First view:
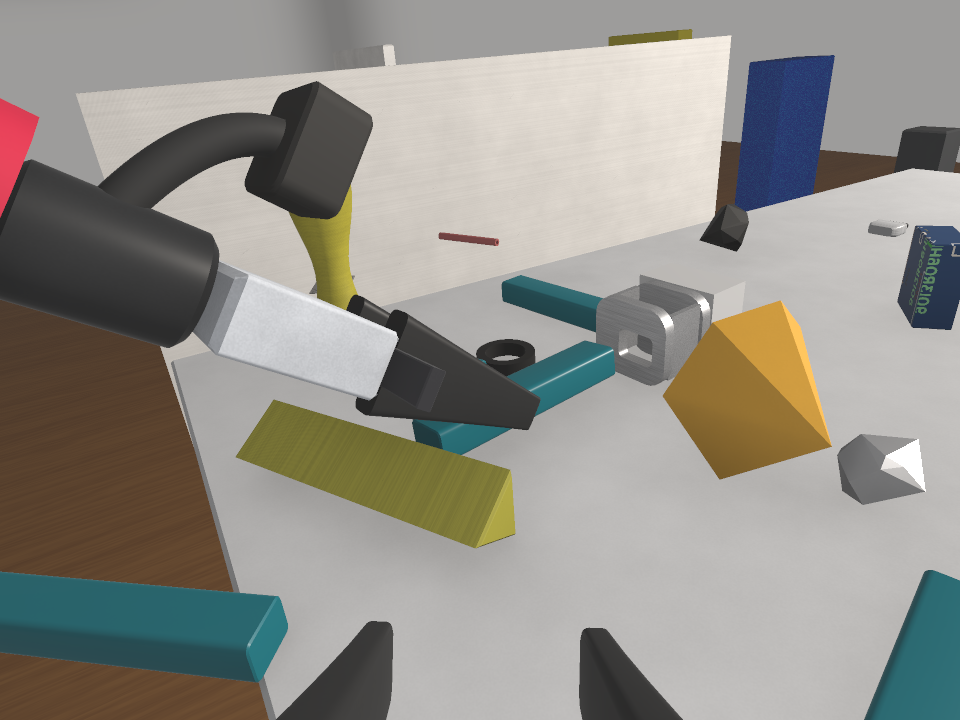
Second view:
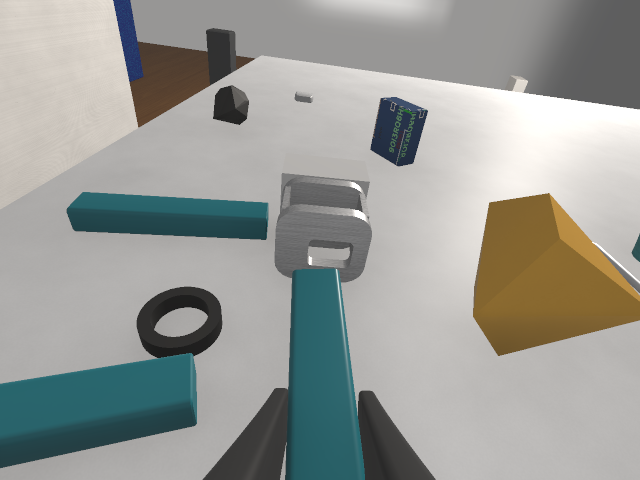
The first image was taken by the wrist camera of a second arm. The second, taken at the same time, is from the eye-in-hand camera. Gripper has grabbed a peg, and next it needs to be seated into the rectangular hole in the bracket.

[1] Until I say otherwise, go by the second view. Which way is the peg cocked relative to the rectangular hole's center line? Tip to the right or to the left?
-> left

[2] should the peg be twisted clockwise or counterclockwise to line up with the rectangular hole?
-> clockwise

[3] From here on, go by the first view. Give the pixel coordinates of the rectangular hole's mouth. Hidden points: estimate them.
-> [634, 347]

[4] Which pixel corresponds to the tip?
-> [599, 357]

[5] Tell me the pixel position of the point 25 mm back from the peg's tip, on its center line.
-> [566, 373]

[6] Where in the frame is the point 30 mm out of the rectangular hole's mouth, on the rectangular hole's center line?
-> [595, 365]

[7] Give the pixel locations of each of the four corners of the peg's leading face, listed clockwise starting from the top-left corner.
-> [583, 340], [613, 348], [615, 374], [585, 366]

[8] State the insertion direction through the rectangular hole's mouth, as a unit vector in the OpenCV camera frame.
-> [0.80, -0.32, 0.51]

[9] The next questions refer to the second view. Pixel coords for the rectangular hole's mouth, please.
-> [329, 254]

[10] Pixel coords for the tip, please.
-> [315, 281]

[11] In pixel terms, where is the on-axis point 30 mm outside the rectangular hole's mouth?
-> [331, 295]

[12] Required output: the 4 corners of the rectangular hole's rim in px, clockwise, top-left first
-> [309, 238], [354, 242], [349, 268], [306, 264]

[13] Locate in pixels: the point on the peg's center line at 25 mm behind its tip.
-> [317, 322]

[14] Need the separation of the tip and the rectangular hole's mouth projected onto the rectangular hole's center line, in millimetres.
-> 20.1

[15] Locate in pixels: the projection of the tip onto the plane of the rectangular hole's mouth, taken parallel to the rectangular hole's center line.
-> [316, 254]

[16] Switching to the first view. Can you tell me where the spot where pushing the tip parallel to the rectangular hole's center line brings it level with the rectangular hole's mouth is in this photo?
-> [625, 345]
